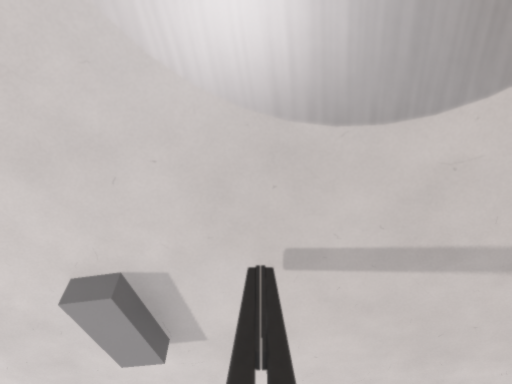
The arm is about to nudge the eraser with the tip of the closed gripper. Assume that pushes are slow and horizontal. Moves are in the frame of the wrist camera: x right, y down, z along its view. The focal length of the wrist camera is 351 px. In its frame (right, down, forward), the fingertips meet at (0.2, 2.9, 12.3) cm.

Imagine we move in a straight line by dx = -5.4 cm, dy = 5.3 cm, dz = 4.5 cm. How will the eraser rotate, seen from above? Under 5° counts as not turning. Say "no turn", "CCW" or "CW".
CW
